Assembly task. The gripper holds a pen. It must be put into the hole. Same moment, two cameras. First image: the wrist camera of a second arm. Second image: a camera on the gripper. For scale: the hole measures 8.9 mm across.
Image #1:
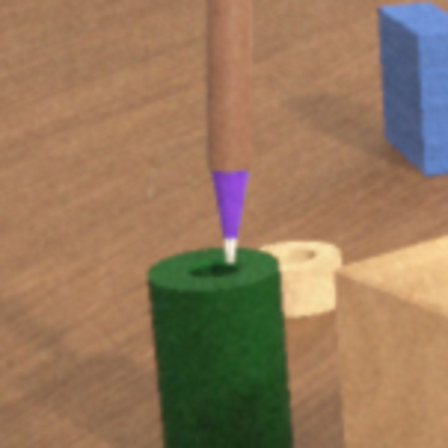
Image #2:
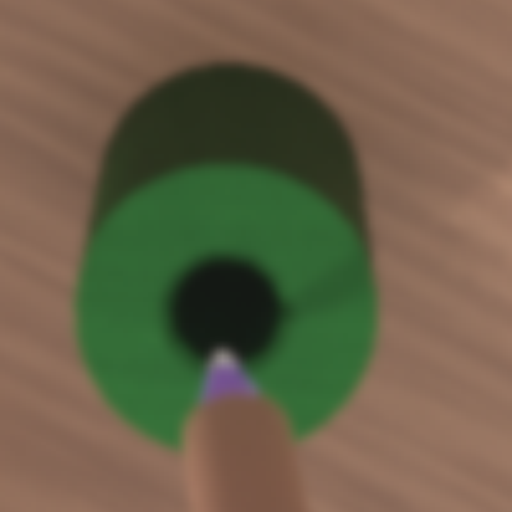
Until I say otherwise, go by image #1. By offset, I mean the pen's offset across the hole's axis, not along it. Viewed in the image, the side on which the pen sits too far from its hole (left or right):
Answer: Right

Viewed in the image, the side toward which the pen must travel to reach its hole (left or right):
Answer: Left

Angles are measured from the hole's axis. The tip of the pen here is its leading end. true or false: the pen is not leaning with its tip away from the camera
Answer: true

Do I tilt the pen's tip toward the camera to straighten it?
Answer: No.

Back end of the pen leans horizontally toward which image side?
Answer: Right

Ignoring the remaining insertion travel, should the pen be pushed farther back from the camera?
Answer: Yes.
